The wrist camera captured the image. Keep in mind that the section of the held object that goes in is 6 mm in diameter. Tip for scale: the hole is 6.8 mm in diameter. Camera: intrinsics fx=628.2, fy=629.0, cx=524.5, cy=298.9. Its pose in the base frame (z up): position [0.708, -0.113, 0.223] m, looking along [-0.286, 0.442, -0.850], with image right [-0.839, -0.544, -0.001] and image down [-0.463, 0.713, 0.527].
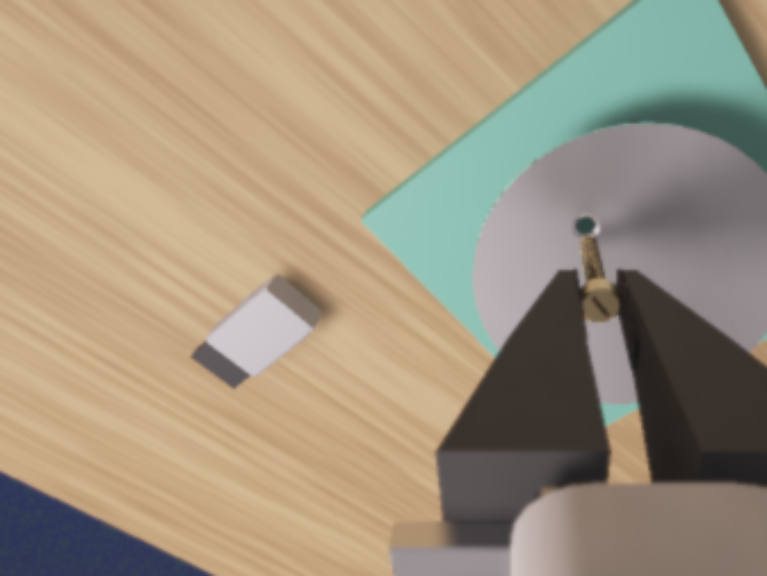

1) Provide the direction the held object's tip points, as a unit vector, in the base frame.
[0.00, 0.00, -1.00]
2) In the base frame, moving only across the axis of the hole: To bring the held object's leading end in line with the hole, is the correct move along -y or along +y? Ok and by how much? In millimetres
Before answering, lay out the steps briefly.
Move right ≈ 0.0 mm, along [-0.70, -0.71, 0.00]
Move farther from the camera ≈ -3.4 mm, along [-0.71, 0.70, 0.00]
y: 0.0 × -0.71 + -3.4 × 0.7 = -2.4 mm
=> -y, 2.4 mm
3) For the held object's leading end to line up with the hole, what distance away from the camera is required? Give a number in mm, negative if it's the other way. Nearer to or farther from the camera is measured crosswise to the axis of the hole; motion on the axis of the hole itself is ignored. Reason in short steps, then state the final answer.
Tip at (588, 243), hole at (585, 226)
Gap along the axis ≈ 5.6 mm
Pushed straight in, it lands at (587, 235)
Its miss has a component of 9.1 px farther from the camera
Scale that way ≈ 2.71 px/mm
Offset = 9.1 / 2.71 = 3.4 mm
=> -3.4
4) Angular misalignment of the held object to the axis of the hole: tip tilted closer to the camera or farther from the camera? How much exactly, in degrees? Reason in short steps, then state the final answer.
If it were straight, the held object would be seen about 27° from end-on
It's seen about 27° from end-on
Its back end leans 27 - 27 = 0°
=> 0°
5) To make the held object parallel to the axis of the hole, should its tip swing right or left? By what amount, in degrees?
0°
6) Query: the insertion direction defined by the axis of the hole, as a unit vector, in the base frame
[0.00, 0.00, -1.00]
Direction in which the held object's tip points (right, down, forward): [0.00, -0.53, 0.85]
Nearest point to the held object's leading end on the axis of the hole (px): (587, 234)
